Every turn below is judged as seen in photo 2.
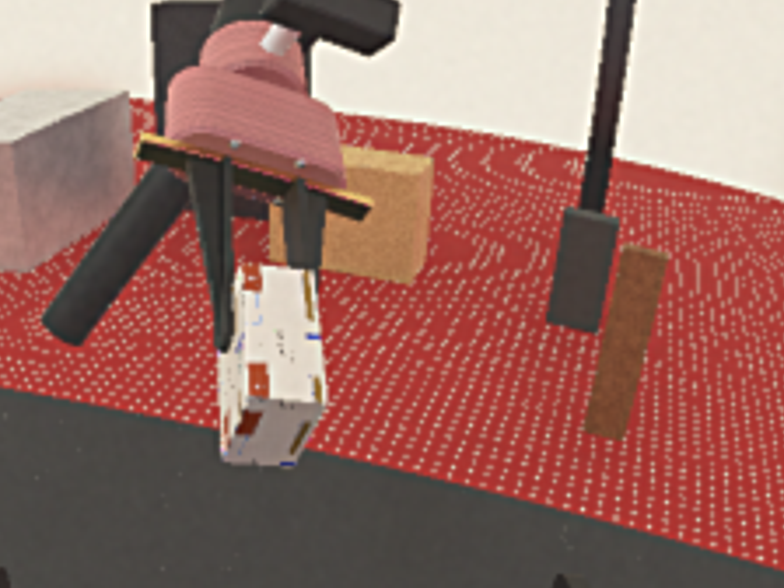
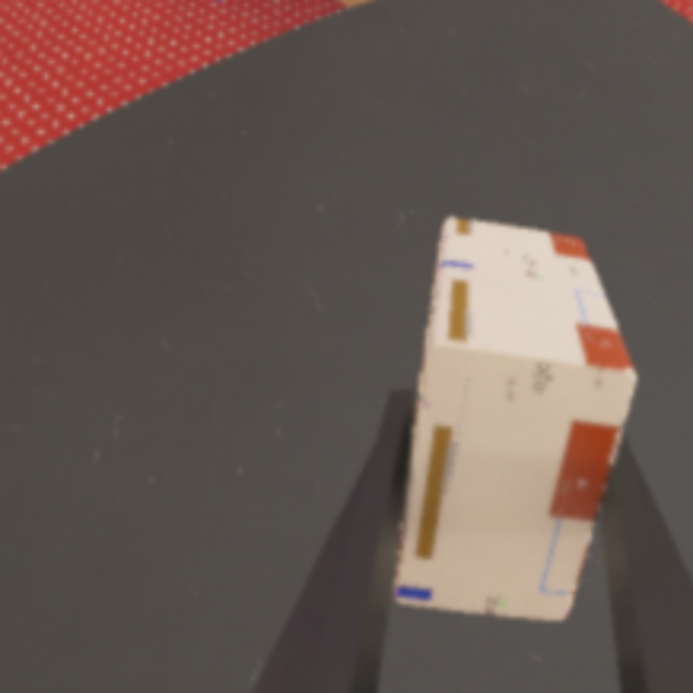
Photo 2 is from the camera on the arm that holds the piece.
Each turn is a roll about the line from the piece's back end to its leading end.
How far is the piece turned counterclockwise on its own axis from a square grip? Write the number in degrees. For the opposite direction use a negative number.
-9
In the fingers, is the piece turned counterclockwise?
no
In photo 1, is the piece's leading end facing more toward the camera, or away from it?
toward
